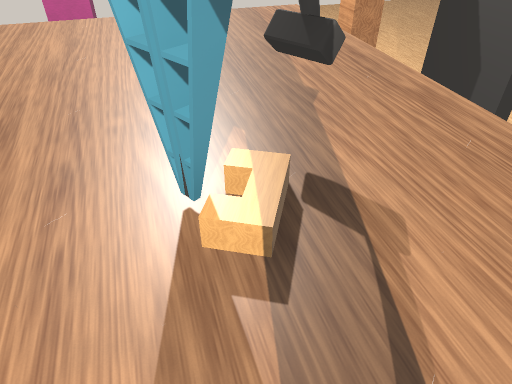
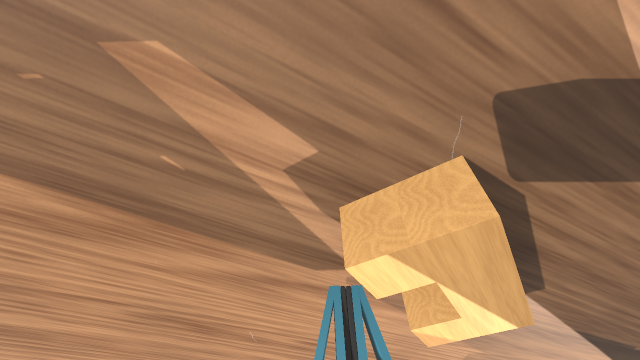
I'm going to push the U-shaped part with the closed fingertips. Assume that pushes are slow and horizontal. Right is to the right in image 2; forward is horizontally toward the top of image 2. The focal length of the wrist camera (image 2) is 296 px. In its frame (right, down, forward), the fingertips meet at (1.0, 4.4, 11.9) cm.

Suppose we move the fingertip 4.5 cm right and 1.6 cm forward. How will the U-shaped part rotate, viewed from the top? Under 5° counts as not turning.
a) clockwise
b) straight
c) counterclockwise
c
